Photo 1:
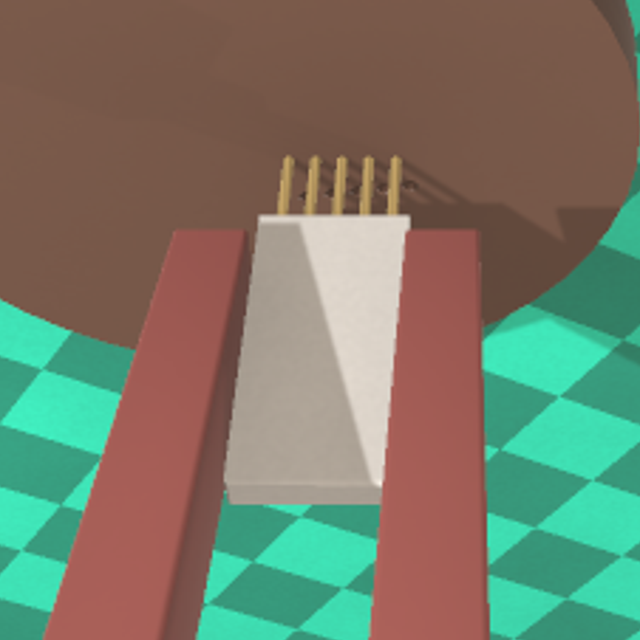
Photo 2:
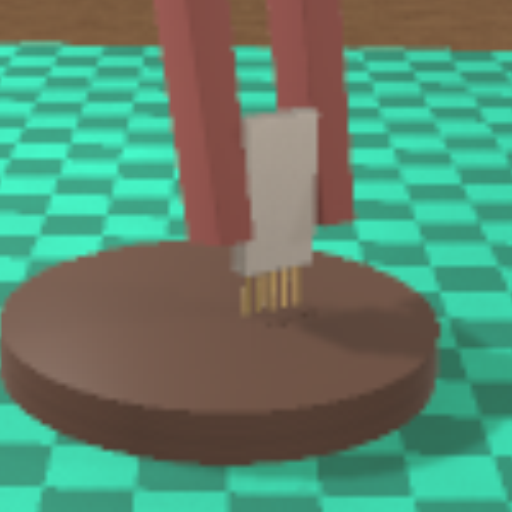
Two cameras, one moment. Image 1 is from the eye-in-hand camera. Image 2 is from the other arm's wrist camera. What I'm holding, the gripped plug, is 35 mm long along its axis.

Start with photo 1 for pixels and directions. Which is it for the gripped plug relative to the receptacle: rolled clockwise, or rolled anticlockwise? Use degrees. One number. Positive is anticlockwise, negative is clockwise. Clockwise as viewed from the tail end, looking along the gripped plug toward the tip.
-10
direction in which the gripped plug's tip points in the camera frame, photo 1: [0.00, -0.67, 0.74]
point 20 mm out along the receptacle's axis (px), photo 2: (297, 207)
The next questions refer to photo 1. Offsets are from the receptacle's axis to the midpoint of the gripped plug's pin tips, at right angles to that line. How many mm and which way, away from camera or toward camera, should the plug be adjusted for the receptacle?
4.8 mm away from the camera.
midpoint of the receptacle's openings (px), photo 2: (293, 318)
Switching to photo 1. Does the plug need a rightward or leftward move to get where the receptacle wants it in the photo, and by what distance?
Rightward, 1.8 mm
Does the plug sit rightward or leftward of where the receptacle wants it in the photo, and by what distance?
Leftward, 1.8 mm
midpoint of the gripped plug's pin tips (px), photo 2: (271, 309)
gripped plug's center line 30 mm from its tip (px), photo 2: (277, 142)
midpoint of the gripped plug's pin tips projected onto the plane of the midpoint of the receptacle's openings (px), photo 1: (342, 158)
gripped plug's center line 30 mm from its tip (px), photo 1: (315, 441)
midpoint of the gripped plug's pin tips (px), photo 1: (342, 160)
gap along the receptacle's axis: 0.2 mm
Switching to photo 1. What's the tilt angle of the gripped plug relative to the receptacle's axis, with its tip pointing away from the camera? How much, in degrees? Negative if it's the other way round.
-1
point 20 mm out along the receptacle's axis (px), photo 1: (343, 368)
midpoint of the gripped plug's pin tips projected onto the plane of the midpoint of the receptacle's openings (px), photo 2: (271, 310)
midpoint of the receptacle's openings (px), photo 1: (358, 192)
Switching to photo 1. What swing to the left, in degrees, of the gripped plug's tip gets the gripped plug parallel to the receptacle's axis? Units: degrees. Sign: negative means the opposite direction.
0
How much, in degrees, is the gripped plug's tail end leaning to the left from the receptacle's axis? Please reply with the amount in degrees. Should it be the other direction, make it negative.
0
